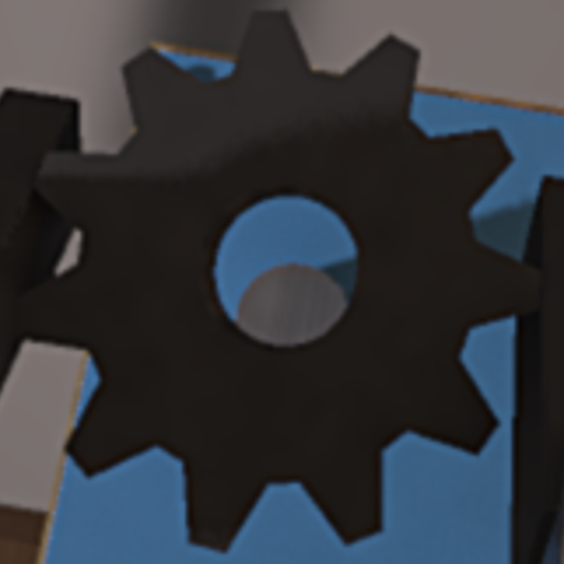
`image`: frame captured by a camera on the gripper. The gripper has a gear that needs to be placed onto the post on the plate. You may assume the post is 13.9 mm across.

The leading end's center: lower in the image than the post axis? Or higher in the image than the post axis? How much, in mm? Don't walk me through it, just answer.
higher, 6 mm
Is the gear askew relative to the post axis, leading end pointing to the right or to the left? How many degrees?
0 degrees
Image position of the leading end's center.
[287, 269]
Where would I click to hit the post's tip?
[292, 321]
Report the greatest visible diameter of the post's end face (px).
119 px
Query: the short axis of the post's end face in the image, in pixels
112 px
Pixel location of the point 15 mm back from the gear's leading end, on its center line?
[277, 266]
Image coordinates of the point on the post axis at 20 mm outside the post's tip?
[280, 325]
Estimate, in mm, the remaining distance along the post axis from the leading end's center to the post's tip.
Hard to tell when looking along the axis: about 0 to 12 mm. A look from the side would help.
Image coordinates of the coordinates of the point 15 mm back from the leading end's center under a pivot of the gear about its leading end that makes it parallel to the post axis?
[277, 266]
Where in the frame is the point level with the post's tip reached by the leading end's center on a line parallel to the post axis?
[292, 271]
